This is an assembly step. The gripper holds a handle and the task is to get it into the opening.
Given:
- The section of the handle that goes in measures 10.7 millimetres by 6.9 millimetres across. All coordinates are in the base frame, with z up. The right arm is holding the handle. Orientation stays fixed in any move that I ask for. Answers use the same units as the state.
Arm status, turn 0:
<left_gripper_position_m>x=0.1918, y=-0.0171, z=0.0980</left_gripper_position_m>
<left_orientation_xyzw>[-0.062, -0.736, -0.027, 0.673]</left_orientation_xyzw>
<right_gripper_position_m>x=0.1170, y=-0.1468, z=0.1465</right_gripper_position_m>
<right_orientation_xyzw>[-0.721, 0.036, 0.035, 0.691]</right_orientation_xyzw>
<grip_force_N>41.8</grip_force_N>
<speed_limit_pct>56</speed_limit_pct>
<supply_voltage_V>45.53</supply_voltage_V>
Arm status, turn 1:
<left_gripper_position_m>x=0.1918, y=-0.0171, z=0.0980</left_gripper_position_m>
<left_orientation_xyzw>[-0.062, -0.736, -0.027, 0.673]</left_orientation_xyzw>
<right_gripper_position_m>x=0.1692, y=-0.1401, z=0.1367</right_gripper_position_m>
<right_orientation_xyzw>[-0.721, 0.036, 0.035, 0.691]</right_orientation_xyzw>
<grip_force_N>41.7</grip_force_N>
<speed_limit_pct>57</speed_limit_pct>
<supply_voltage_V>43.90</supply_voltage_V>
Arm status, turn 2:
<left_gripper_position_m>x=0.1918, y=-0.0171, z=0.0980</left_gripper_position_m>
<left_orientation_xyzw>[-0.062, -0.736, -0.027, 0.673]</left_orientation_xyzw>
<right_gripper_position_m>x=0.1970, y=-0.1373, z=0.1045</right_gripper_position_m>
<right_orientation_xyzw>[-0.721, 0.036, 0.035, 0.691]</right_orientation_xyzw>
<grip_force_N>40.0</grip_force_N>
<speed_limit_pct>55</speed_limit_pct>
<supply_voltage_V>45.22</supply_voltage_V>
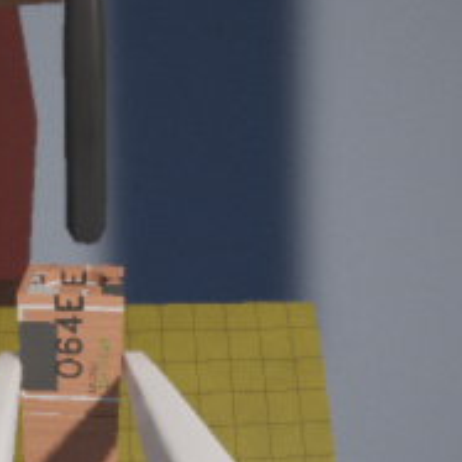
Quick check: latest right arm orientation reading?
[-0.721, 0.036, 0.035, 0.691]
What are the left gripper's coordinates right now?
x=0.1918, y=-0.0171, z=0.0980
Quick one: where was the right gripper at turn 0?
x=0.1170, y=-0.1468, z=0.1465
